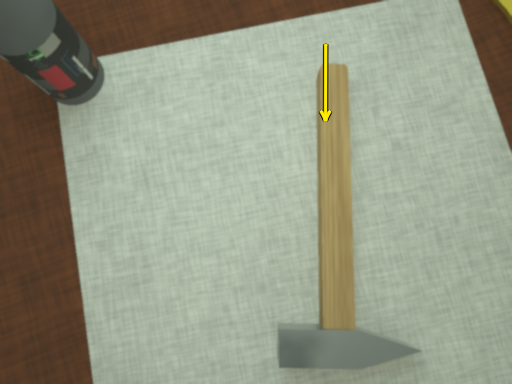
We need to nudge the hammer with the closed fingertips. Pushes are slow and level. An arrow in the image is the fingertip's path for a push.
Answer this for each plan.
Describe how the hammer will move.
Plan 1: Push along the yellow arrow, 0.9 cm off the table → It slides along with almost no turn.
